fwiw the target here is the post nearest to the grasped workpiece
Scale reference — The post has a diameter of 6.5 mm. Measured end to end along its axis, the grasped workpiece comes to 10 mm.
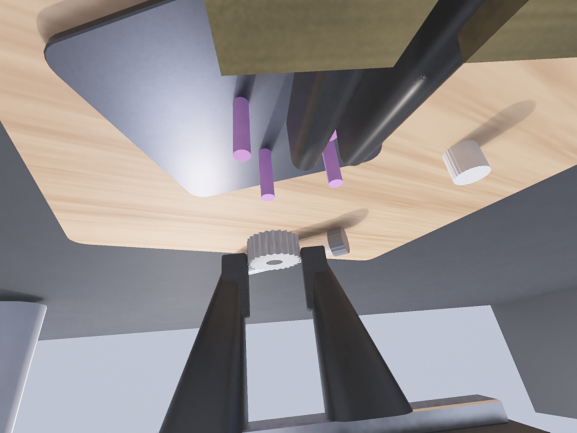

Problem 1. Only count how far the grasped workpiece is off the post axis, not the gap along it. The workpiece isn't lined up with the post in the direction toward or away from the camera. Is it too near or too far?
Too near
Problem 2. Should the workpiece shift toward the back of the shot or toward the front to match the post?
Toward the back
